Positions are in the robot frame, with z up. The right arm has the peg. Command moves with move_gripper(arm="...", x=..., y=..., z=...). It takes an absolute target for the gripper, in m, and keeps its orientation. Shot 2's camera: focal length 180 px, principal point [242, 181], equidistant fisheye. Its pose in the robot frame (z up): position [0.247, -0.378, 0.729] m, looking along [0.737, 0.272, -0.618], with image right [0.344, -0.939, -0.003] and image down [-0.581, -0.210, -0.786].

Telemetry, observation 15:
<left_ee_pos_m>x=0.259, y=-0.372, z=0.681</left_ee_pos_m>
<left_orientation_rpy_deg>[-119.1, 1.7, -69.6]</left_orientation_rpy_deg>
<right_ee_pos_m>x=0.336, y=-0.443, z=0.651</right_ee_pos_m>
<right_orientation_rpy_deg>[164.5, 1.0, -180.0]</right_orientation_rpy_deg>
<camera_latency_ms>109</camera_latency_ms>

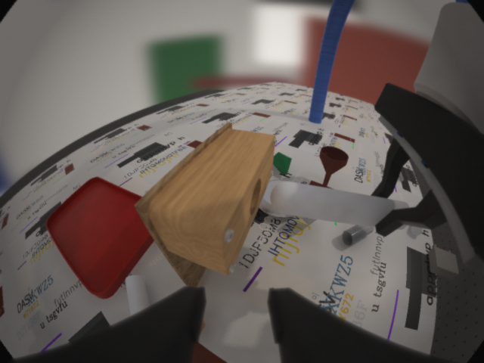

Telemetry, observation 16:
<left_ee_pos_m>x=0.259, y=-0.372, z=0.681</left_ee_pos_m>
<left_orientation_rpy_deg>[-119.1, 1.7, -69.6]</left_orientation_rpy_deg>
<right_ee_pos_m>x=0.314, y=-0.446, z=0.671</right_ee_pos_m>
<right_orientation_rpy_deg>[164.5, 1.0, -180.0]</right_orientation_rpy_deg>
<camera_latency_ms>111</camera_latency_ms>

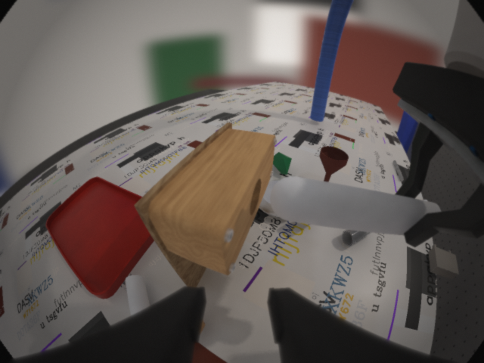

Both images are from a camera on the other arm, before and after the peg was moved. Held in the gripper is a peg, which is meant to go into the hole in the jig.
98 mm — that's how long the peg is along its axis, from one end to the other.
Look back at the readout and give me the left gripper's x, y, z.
x=0.259, y=-0.372, z=0.681
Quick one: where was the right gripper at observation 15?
x=0.336, y=-0.443, z=0.651
